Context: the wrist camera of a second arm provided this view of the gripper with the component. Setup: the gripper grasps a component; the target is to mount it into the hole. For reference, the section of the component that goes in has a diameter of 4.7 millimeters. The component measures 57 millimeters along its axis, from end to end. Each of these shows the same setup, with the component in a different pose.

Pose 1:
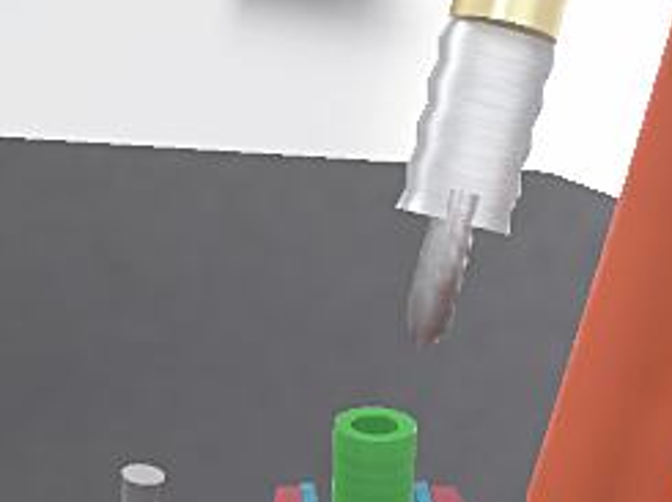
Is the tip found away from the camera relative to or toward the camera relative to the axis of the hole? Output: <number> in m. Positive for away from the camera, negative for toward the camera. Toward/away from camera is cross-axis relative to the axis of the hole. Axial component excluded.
-0.0033
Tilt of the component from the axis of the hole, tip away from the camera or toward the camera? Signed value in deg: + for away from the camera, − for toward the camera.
-15.1
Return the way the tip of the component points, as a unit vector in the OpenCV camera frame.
[-0.23, 0.97, 0.12]

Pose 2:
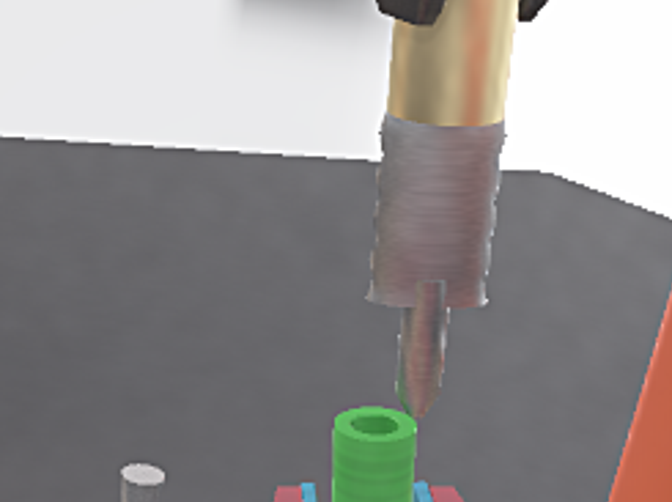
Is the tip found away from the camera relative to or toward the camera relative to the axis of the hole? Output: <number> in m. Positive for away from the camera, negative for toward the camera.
-0.0018
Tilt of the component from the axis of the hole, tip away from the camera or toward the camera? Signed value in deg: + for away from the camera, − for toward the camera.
4.3
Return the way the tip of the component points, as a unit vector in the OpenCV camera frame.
[-0.03, 0.91, 0.42]

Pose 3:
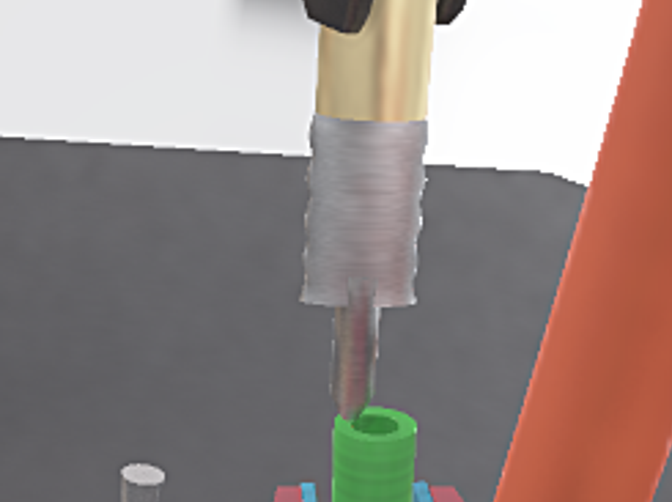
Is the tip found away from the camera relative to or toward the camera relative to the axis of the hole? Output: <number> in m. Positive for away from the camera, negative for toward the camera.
-0.0012
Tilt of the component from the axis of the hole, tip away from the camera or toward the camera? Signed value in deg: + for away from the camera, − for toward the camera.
-2.0
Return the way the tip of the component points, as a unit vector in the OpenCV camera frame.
[-0.04, 0.95, 0.32]

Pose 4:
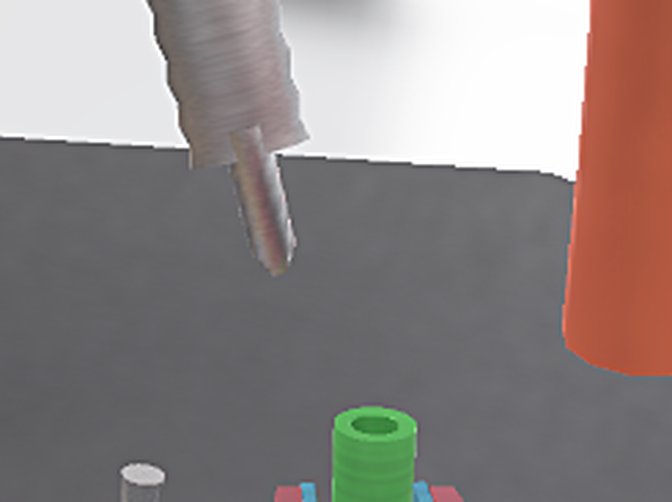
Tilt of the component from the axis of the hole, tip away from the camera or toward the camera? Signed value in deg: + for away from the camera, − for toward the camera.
8.0
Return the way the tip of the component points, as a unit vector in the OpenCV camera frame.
[0.23, 0.86, 0.45]

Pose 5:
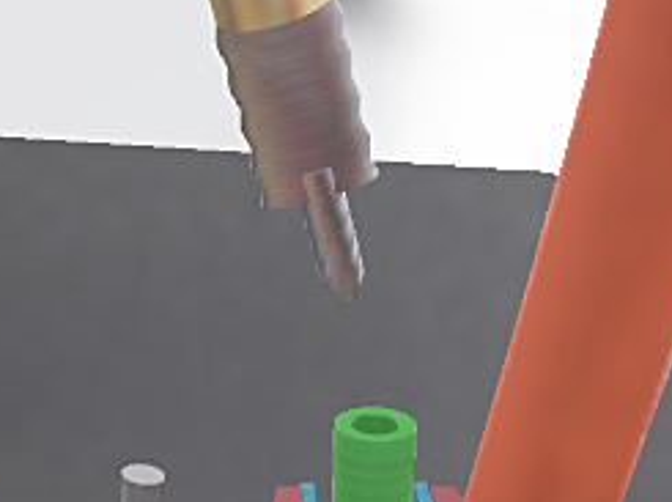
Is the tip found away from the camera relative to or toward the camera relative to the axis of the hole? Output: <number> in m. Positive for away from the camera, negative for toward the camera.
0.0031
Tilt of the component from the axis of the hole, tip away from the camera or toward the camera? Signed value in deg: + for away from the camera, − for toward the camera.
15.2
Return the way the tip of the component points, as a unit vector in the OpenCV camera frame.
[0.25, 0.80, 0.54]
